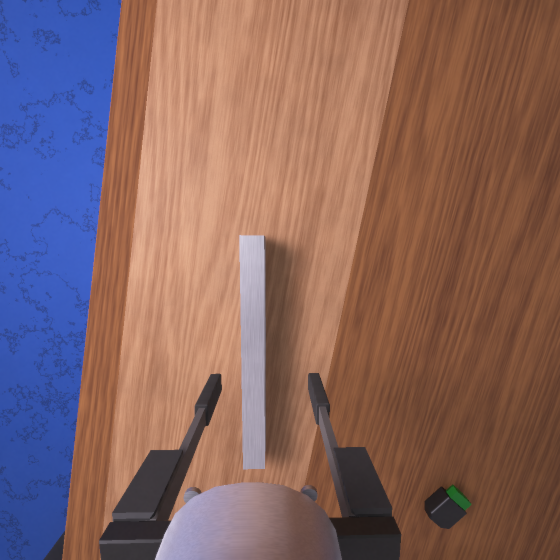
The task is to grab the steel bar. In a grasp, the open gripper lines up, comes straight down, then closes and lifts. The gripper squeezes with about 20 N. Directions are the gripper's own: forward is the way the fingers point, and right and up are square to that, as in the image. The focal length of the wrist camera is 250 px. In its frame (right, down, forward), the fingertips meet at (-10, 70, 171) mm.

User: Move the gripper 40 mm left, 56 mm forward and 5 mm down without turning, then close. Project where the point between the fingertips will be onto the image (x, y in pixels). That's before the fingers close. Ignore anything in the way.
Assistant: (223, 354)

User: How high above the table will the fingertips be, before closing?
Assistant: 20 mm

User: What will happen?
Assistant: A finger hits the steel bar on the way in.

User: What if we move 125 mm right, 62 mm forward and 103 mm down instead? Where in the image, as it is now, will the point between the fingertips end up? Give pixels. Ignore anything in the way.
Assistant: (393, 444)

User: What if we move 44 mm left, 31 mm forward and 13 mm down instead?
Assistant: (212, 377)
